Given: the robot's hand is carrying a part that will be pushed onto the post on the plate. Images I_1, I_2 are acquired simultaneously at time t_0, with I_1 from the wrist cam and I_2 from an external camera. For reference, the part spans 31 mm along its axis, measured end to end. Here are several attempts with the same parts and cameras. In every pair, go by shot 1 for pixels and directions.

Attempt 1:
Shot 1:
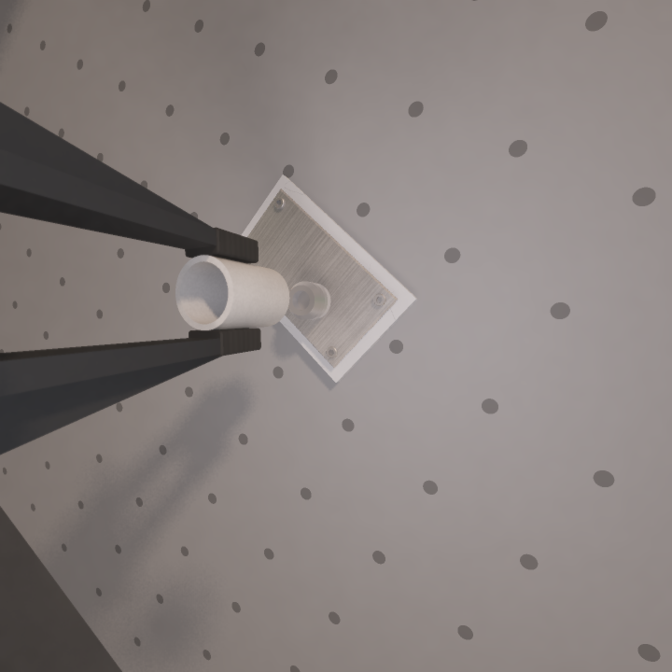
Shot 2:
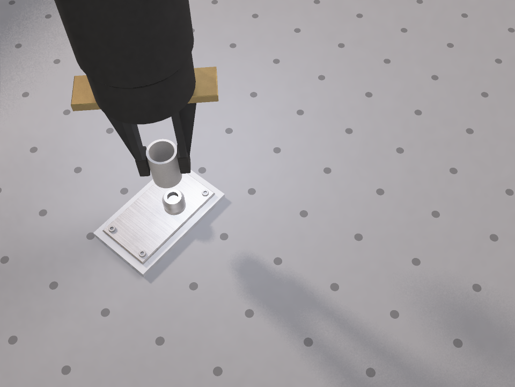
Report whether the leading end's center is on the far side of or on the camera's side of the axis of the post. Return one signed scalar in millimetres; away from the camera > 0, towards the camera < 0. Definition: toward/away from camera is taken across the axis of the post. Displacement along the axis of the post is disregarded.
0.0

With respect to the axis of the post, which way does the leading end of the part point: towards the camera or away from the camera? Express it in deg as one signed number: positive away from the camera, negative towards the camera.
0
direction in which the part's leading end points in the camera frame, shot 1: [0.38, -0.06, 0.92]

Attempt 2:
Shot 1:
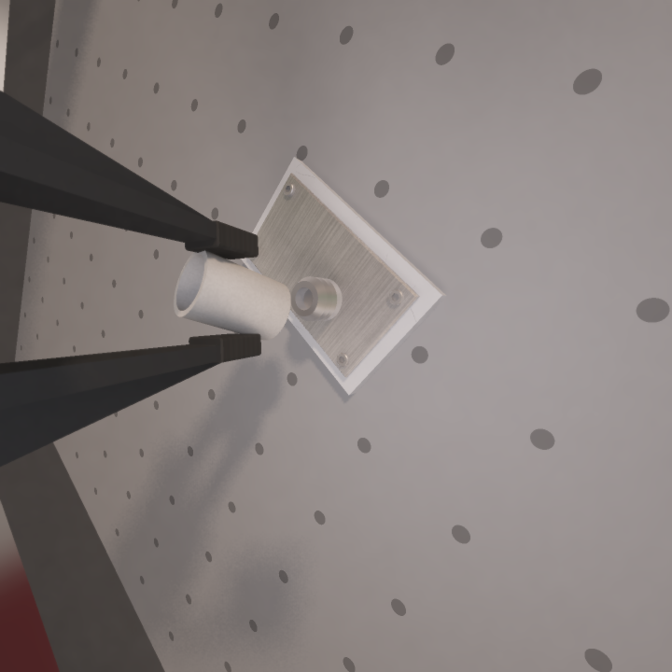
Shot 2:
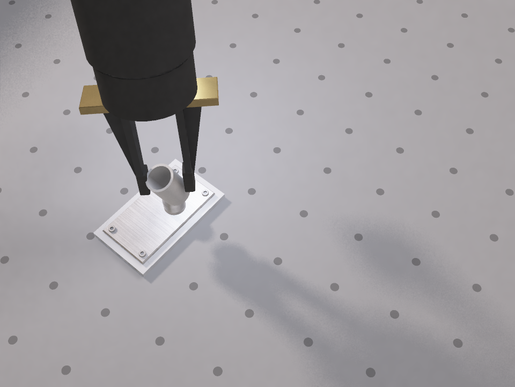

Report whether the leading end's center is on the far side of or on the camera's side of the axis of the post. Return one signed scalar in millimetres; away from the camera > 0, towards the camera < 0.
4.3

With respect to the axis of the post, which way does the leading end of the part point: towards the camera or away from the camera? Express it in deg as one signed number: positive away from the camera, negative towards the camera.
-12
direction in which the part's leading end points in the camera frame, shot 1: [0.68, 0.24, 0.69]
